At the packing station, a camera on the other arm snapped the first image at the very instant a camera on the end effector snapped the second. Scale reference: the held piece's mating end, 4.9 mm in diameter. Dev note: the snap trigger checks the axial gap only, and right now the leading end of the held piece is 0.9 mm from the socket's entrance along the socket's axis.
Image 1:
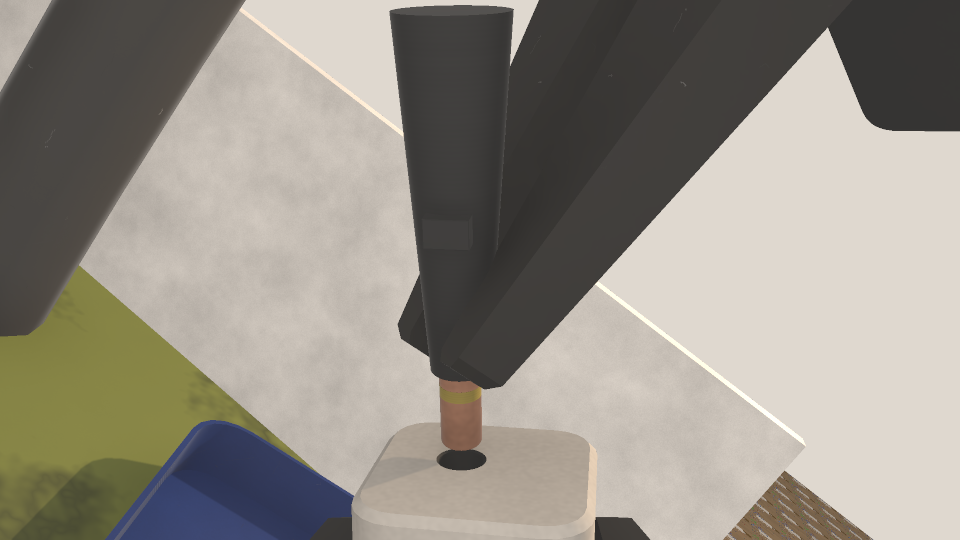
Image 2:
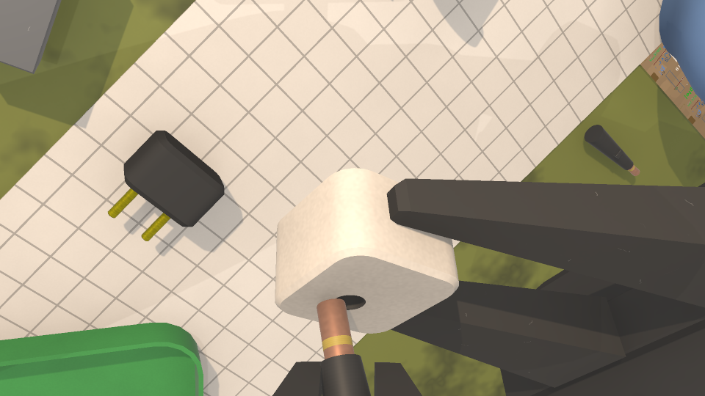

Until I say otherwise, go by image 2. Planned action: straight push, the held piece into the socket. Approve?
No. Swing the held piece's rear end 7° left and 5° closer to the camera, pivoting on its tip. Shift the held piece 3 mm right and 2 mm farther from the camera. Then slide it straight in.
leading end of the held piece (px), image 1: (461, 439)
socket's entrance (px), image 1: (461, 459)
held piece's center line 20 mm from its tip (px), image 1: (458, 285)
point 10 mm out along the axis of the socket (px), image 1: (461, 377)
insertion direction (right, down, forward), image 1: [-0.01, 0.98, 0.22]
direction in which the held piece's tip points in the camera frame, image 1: [0.01, 0.93, 0.37]
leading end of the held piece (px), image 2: (330, 304)
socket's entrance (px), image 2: (348, 302)
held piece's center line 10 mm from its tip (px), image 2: (340, 362)
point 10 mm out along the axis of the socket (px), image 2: (351, 359)
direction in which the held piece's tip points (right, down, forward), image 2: [-0.17, -0.85, 0.49]
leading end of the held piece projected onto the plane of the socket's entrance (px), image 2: (330, 299)
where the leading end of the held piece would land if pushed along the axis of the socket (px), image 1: (461, 446)
